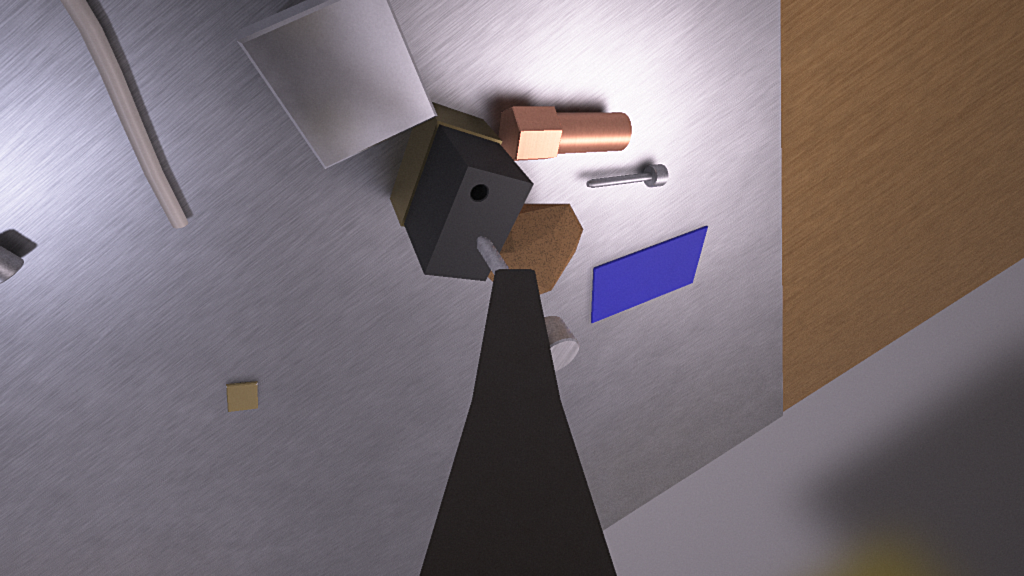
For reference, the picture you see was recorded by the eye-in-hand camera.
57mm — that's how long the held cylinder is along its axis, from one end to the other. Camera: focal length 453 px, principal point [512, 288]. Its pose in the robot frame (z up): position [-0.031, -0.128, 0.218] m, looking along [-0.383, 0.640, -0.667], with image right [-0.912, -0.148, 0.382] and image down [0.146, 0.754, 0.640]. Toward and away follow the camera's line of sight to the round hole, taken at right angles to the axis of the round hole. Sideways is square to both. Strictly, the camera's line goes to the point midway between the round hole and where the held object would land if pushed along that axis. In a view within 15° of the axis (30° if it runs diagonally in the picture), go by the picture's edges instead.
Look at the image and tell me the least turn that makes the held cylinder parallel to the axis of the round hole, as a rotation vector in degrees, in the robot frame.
[1, 3, 0]
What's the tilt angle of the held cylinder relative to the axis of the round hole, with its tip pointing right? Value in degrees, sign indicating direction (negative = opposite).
-1.8
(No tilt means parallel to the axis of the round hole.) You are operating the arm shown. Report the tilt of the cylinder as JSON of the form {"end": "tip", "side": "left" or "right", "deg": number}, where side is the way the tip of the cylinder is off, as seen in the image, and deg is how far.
{"end": "tip", "side": "left", "deg": 1.8}
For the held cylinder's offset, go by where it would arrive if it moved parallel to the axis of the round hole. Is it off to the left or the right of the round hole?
left
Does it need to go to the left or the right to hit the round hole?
right
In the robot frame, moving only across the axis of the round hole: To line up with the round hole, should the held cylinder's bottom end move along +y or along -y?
-y
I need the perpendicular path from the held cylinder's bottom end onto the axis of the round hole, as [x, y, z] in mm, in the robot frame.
[-8.6, -3.3, 0.0]
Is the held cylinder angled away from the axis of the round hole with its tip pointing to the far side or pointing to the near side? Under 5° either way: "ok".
ok
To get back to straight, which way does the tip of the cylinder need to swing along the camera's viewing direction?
Away from the camera
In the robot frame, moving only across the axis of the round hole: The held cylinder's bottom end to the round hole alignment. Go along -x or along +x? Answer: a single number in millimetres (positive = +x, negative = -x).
-8.6
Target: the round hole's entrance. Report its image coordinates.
[479, 193]
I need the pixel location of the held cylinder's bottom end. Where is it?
[480, 239]
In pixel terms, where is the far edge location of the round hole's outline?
[483, 199]
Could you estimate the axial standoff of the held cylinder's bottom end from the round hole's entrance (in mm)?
26.6 mm
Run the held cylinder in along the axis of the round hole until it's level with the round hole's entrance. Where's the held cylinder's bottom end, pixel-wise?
[458, 201]
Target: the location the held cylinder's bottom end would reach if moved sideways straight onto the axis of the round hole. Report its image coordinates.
[504, 229]
